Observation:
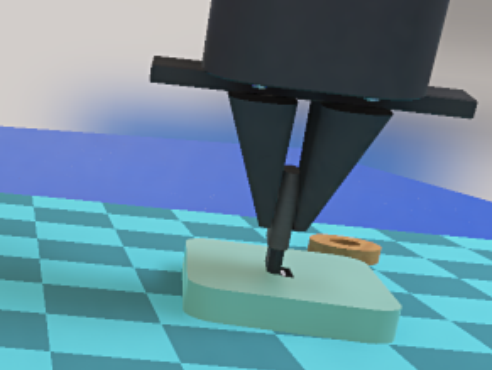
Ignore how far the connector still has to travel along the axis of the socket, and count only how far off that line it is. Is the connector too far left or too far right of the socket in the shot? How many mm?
Left, 4.3 mm

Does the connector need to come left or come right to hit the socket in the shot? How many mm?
Right, 4.3 mm

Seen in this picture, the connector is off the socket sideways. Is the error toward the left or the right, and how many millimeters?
Toward the left, 4.3 mm

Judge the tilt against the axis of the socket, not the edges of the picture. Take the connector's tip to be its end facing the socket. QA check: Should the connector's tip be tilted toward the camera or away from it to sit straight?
The tip should be tilted 8° toward the camera.
